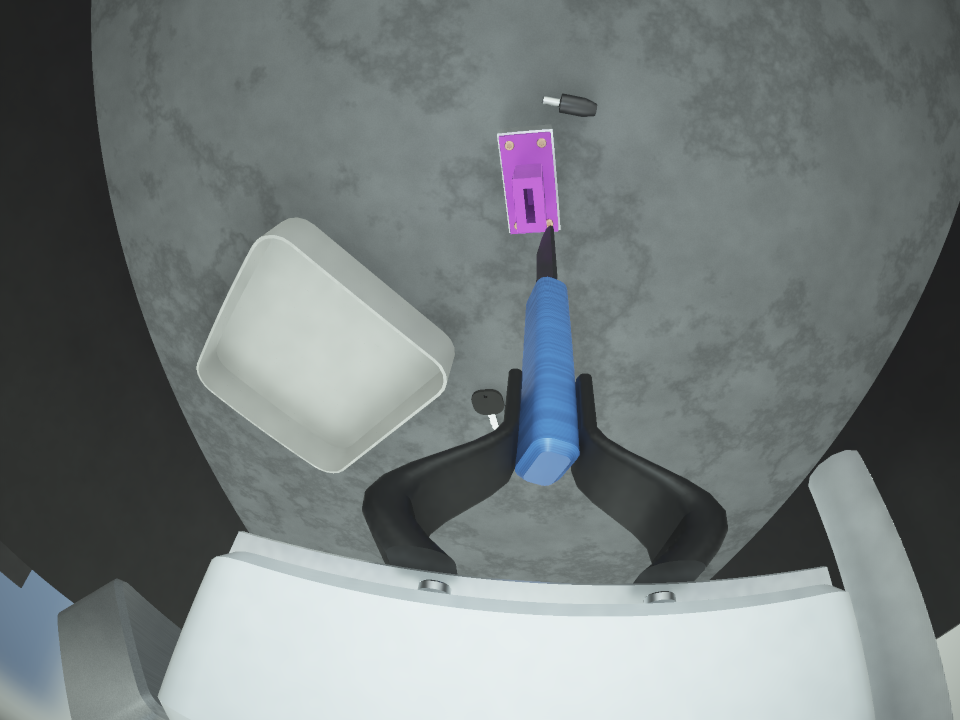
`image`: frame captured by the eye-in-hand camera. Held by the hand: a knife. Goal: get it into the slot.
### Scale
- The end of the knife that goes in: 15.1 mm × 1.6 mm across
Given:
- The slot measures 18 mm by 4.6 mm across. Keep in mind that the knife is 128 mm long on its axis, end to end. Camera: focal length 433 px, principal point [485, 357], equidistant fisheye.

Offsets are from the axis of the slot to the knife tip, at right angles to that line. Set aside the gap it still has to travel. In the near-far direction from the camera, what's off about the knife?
It's too far from the camera.

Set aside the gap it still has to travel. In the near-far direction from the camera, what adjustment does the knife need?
Move it nearer the camera.

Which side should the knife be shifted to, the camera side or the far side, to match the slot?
The camera side, 7 mm.

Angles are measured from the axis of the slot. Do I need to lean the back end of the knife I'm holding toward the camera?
Yes.

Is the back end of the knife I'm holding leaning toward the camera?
No.

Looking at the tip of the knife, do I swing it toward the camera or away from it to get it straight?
Away

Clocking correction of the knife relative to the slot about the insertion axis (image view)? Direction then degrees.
CCW 27 deg

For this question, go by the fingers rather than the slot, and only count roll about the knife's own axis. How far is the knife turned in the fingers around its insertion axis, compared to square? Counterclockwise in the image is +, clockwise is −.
-19°

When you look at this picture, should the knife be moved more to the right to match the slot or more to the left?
left
